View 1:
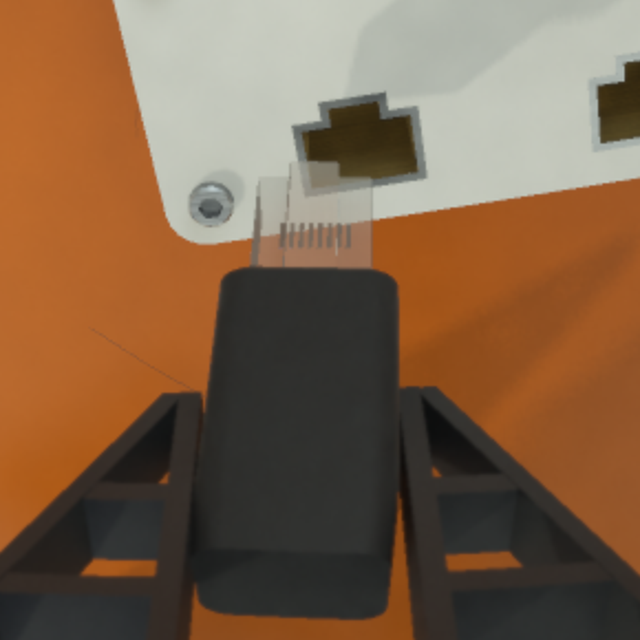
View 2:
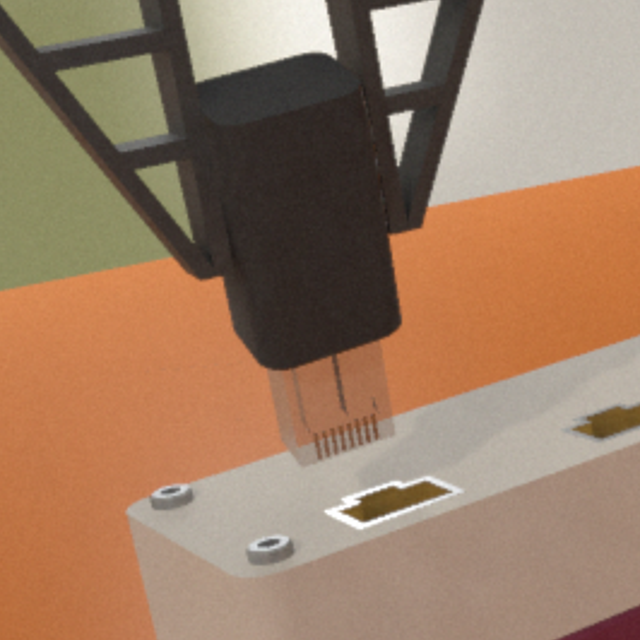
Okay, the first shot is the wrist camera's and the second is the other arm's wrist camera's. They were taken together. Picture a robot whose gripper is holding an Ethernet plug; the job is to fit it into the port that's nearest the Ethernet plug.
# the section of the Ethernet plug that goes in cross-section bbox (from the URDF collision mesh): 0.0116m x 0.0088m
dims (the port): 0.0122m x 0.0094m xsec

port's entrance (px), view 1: (360, 152)
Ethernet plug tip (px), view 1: (315, 198)
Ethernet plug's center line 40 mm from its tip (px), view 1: (295, 541)
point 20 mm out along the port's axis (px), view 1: (373, 243)
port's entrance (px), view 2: (395, 501)
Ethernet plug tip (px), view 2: (338, 438)
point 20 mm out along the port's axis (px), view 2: (363, 340)
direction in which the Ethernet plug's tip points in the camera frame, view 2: [0.06, 0.82, 0.57]
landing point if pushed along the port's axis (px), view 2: (354, 515)
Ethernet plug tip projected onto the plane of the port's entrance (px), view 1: (313, 157)
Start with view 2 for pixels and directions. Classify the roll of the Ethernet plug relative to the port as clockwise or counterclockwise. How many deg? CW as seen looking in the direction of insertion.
clockwise, 8 degrees
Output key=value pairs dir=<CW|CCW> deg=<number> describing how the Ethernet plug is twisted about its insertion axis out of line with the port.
dir=CW deg=8
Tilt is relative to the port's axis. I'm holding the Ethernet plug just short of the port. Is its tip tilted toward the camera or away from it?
Away from the camera.
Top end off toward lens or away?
toward
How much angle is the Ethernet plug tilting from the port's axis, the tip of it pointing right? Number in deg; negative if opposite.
-1
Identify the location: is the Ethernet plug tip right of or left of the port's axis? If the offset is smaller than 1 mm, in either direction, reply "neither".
left
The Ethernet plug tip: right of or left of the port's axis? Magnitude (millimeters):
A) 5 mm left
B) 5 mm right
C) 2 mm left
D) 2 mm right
A
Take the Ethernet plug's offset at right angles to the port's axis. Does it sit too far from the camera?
No.
